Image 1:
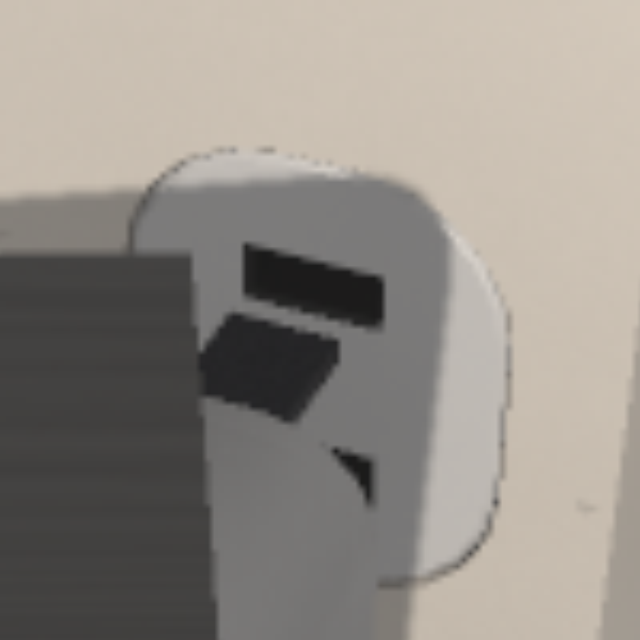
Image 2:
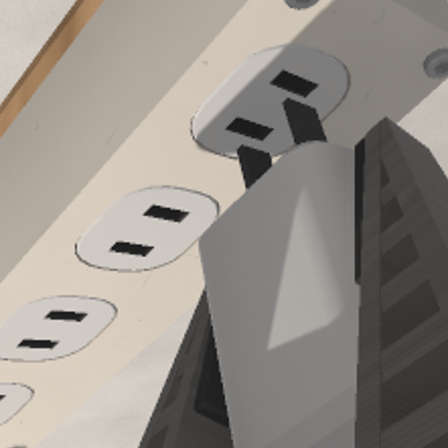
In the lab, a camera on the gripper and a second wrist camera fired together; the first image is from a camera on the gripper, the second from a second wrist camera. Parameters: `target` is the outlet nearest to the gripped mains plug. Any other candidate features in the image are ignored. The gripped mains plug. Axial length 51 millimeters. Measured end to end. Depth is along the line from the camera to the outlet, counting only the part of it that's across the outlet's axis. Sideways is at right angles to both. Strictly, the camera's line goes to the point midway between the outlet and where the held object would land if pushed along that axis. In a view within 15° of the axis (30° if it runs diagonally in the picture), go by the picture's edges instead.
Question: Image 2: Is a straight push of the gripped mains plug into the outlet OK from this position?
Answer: Yes. It's lined up and straight, so push it straight in.
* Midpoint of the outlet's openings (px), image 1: (309, 378)
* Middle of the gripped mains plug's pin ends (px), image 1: (284, 425)
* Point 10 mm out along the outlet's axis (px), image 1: (238, 480)
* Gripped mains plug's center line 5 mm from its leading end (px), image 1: (249, 478)
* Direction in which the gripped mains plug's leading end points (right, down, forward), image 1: [0.41, -0.48, 0.78]
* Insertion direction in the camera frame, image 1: [0.41, -0.48, 0.77]
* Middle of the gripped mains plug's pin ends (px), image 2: (275, 127)
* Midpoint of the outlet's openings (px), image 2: (271, 107)
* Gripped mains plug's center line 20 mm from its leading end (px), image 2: (304, 226)
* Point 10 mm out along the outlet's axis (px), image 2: (285, 151)
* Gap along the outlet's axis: 5 mm
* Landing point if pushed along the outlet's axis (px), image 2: (269, 106)
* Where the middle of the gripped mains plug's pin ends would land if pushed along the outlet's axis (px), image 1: (317, 378)
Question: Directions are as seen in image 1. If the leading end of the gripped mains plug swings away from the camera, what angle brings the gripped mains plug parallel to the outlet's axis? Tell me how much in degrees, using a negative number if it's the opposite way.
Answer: 0.0
